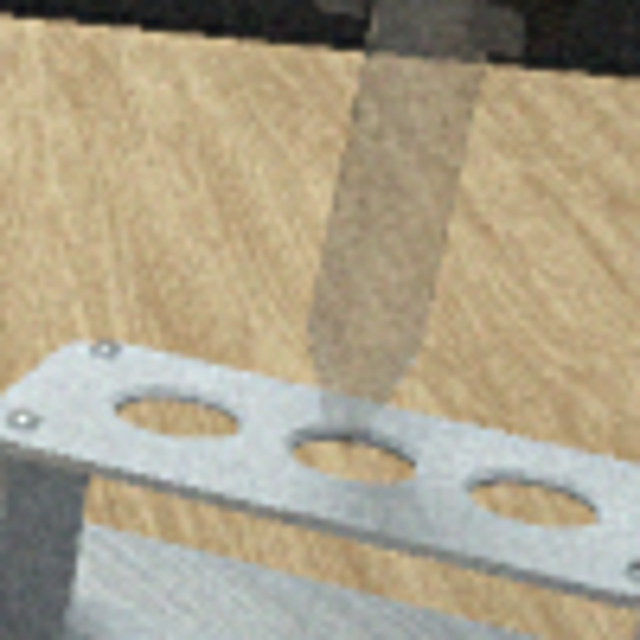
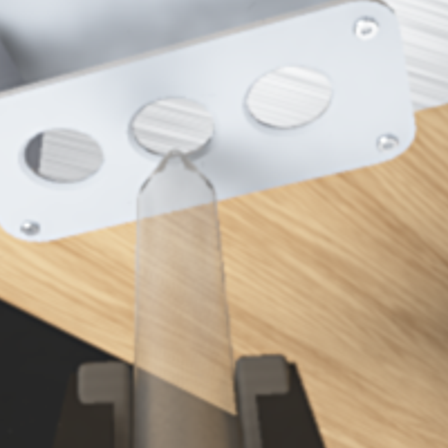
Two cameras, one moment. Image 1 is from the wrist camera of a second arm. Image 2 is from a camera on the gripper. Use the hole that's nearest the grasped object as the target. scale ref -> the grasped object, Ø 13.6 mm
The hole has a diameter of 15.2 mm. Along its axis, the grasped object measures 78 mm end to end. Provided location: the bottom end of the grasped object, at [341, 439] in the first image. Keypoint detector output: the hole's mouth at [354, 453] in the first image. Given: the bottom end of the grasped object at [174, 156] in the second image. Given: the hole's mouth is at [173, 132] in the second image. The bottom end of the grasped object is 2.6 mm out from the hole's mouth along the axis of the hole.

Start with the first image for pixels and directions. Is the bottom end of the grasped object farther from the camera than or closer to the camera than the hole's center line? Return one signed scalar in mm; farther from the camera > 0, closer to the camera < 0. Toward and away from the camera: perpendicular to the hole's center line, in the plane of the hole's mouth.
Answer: -3.2

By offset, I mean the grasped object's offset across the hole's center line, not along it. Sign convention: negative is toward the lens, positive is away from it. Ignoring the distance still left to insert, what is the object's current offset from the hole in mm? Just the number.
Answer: -3.2

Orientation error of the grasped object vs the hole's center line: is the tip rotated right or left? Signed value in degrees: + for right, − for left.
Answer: -3

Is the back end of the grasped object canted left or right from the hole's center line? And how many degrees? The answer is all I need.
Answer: 3 deg right

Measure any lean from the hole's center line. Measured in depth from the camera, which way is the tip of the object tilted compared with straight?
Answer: Toward the camera

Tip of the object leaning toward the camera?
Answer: Yes

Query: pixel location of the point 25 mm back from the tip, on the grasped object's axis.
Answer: [387, 231]

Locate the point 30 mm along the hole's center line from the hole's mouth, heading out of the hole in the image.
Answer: [393, 210]

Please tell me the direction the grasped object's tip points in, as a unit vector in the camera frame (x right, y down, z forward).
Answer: [-0.21, 0.97, 0.10]

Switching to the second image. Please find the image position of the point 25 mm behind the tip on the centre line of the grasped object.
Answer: [179, 252]

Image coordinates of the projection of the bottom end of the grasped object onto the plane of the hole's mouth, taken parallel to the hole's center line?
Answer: [174, 146]

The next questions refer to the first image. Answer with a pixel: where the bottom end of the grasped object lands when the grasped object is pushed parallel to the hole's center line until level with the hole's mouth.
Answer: [338, 460]
